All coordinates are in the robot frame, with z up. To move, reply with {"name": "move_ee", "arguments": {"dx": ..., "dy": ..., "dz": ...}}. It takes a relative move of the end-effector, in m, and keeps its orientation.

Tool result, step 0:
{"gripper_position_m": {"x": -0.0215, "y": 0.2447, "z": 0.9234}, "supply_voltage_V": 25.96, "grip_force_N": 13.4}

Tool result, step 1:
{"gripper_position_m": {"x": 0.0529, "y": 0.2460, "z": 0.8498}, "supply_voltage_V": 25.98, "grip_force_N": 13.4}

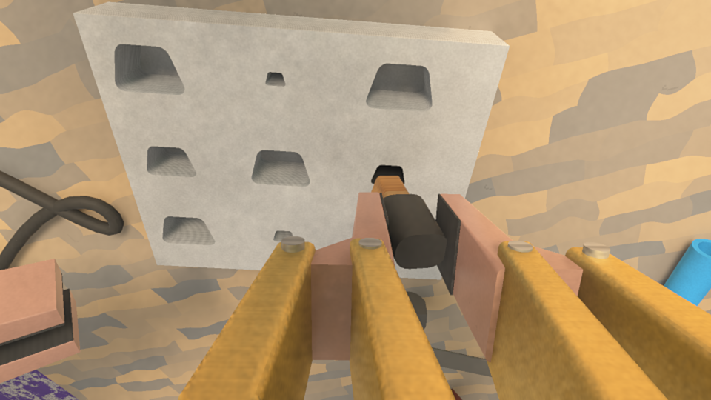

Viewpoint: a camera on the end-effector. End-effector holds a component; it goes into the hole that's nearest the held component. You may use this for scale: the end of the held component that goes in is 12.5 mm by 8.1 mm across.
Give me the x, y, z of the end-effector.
{"x": 0.0529, "y": 0.2460, "z": 0.8498}
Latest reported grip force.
13.4 N
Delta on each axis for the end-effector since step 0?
{"x": 0.0744, "y": 0.0013, "z": -0.0736}
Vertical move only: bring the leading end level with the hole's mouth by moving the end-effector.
{"name": "move_ee", "arguments": {"dx": 0.0000, "dy": 0.0000, "dz": -0.0096}}
